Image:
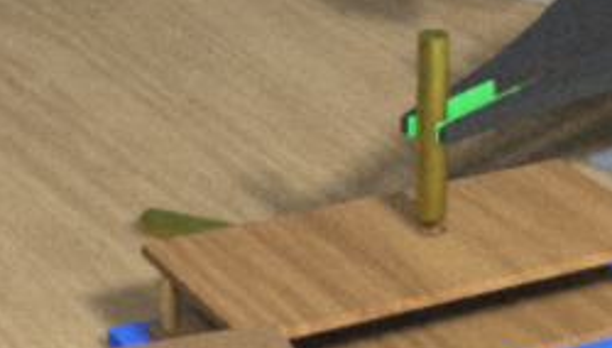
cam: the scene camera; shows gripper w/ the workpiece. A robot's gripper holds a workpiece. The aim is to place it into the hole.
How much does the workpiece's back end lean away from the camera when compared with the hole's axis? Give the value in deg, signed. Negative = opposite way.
0

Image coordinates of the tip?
[430, 224]

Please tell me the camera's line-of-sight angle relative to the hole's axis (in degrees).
67

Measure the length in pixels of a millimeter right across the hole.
3.7

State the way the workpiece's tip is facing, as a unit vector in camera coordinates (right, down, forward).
[-0.07, 0.95, 0.31]

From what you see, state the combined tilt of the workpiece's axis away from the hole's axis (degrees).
0
